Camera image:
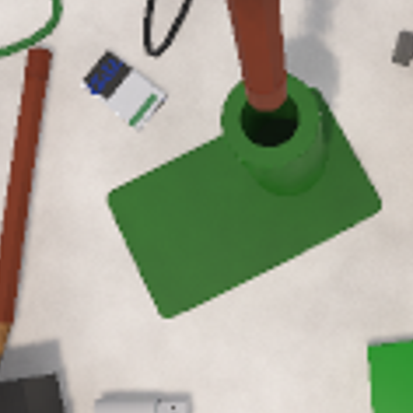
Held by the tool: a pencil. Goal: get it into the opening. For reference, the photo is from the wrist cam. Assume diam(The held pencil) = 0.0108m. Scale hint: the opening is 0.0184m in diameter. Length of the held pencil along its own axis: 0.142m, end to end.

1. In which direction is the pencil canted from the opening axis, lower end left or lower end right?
left
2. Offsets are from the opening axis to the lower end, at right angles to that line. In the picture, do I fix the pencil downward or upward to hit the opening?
Fix it upward in the picture.
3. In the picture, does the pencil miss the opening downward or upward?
It misses downward in the picture.
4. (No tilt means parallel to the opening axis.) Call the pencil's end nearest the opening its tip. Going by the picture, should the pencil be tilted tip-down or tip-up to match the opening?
tip-up
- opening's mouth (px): [269, 118]
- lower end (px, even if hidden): [266, 92]
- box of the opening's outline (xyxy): [240, 89, 299, 147]
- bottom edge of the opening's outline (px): [270, 147]
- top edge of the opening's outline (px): [269, 89]
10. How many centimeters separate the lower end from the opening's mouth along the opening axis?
Can't tell exactly from nearly end-on: probably 4.10 to 6.80 cm. A side view would help.
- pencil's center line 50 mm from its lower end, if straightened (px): [243, 34]
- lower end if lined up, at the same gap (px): [253, 82]
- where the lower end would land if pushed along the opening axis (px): [280, 126]
